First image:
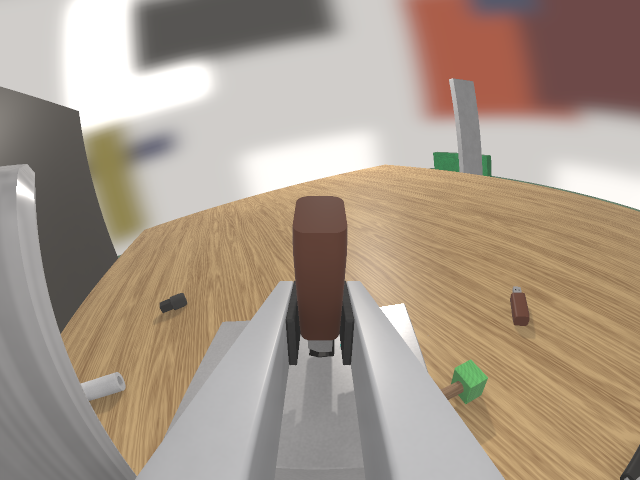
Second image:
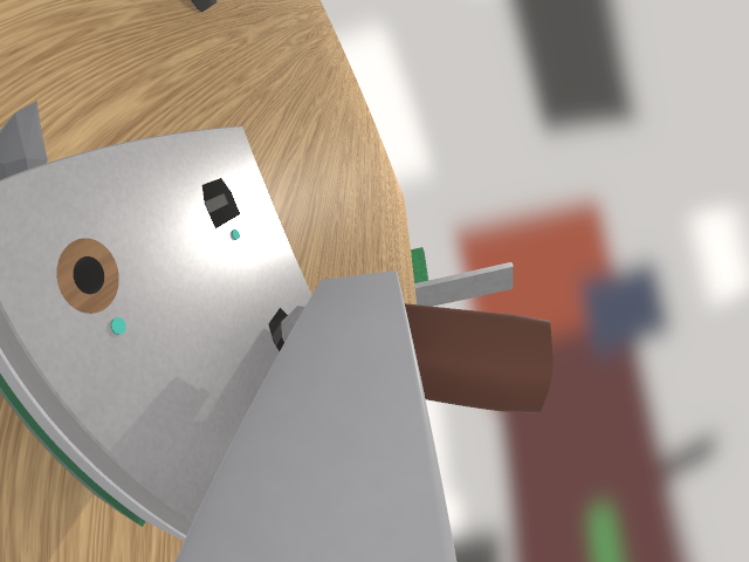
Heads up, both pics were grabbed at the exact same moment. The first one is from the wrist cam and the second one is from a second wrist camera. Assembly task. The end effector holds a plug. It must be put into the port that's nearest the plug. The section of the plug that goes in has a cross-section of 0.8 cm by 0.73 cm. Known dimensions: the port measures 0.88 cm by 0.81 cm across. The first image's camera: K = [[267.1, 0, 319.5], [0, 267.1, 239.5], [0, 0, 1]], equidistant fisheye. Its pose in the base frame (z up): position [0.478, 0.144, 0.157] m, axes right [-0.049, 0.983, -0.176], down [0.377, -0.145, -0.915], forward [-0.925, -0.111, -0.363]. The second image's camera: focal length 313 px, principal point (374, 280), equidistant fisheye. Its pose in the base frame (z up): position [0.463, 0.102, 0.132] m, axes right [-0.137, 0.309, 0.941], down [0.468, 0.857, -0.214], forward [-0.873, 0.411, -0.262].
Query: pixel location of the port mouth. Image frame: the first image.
(321, 347)

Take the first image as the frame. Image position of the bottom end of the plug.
(319, 341)

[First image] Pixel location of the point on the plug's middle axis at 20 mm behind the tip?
(319, 302)

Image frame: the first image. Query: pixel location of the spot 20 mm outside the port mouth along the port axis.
(309, 297)

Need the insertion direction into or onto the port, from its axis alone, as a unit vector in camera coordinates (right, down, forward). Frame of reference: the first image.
[0.18, 0.91, 0.36]

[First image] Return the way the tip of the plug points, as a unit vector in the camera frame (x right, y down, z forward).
[0.00, 0.79, 0.61]

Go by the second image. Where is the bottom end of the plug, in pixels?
(293, 327)

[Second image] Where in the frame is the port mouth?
(282, 331)

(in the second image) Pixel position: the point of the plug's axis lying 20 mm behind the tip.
(385, 344)

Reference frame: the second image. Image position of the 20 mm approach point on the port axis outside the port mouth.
(374, 314)

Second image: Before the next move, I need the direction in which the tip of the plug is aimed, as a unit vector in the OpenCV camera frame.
[-0.91, -0.08, 0.40]

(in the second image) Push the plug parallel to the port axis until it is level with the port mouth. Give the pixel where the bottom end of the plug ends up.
(283, 329)

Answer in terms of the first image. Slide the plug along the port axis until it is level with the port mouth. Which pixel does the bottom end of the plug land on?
(321, 347)

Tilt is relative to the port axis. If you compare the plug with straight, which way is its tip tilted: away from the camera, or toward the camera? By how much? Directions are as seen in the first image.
Away from the camera, 17 degrees

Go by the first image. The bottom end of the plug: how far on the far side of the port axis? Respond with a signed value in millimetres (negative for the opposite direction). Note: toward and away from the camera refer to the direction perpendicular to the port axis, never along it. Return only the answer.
0

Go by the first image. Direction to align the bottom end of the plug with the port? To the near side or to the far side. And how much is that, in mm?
0 mm

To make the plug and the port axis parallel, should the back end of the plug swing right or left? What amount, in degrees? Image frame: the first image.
7° left

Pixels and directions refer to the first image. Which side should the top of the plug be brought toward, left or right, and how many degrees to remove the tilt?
Left, 7°
